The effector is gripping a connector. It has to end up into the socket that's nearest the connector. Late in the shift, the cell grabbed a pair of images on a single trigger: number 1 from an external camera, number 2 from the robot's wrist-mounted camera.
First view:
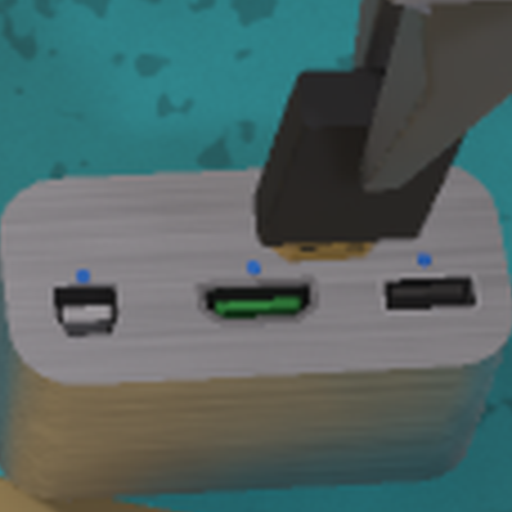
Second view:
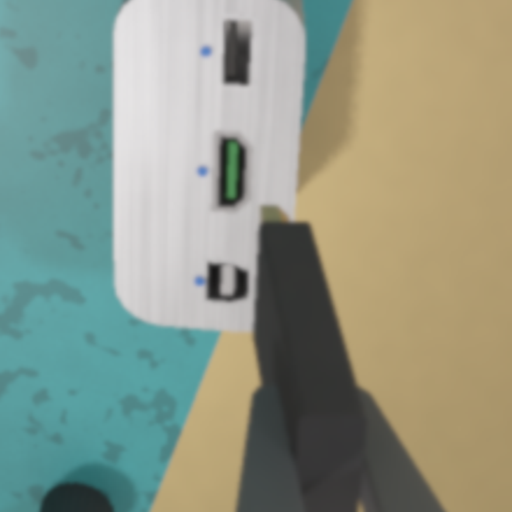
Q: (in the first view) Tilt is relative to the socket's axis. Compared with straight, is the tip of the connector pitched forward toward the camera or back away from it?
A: The tip is pitched back away from the camera.
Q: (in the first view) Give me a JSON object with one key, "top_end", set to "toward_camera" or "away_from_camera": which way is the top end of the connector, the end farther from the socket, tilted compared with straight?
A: {"top_end": "toward_camera"}
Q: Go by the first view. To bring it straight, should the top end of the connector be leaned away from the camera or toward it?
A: Lean it 6.8 degrees away from the camera.
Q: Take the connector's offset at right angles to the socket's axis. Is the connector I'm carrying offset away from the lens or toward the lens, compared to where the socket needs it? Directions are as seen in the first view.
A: It's offset toward the lens.
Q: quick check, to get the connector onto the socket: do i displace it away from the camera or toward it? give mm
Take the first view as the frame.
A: away from the camera, 5 mm
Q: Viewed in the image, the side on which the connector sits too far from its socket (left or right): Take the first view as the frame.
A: Right
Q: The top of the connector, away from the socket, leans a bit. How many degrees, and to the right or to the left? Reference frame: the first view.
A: 2.9° to the right
